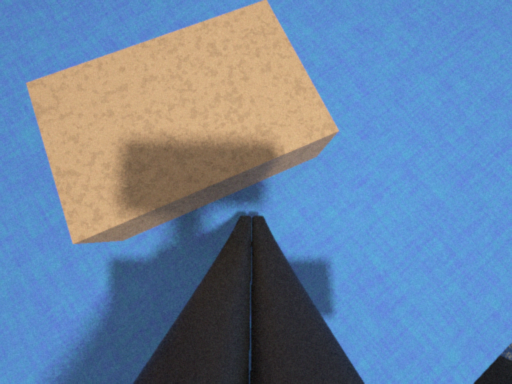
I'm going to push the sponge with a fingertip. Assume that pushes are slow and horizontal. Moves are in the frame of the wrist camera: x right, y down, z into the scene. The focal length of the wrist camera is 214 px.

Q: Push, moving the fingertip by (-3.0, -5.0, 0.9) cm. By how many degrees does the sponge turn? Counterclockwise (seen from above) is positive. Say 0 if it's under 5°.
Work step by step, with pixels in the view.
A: The push goes from (251, 228) to (192, 126).
In the view, it goes mostly up.
The center of mass is at (191, 125). Projected to the push's height, it's at (195, 130).
The push's line passes through the center of mass.
Pushing up, through the center of mass, slides it with almost no turn.
Answer: 0

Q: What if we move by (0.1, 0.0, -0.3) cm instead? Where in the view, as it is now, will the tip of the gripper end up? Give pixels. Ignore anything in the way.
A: (253, 229)

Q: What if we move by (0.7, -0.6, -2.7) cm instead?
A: (269, 224)

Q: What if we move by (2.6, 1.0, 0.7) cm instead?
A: (304, 245)

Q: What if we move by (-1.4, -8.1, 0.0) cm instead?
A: (221, 54)

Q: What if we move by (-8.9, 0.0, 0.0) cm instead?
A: (62, 228)

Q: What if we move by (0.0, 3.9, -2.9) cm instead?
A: (249, 359)
